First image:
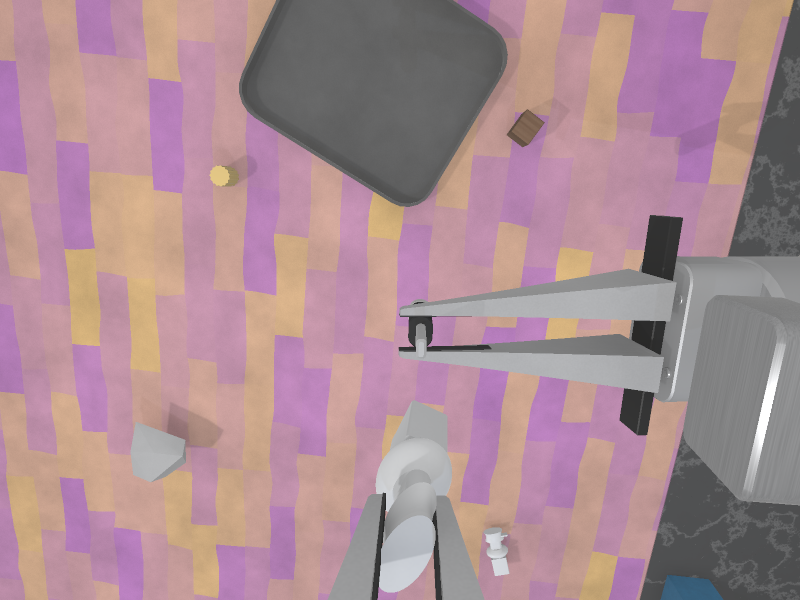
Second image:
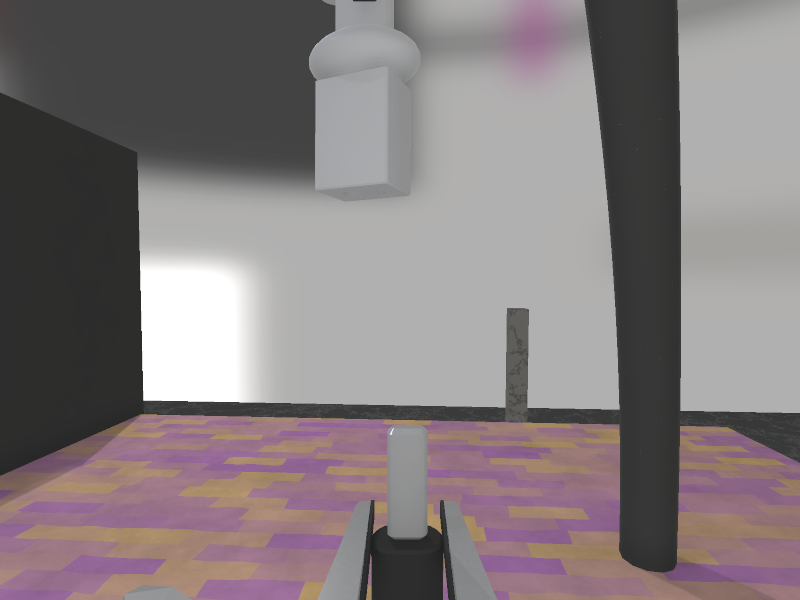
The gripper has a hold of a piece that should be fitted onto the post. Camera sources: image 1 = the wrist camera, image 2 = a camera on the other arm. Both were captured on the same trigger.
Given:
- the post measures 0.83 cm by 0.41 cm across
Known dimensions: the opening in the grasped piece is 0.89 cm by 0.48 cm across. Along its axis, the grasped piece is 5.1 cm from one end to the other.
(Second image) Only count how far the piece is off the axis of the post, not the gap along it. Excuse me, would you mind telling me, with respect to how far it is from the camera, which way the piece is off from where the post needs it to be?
Too far from the camera
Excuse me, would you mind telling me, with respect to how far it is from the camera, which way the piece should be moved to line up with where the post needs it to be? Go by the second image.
Nearer the camera
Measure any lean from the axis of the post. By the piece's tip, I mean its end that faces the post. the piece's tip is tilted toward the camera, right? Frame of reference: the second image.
yes
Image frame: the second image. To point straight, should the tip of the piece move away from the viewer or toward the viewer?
away
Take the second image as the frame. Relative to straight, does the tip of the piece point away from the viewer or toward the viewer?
toward
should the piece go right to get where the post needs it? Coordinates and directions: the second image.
yes
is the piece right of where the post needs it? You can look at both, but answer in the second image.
no
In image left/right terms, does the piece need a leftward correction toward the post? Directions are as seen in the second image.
No
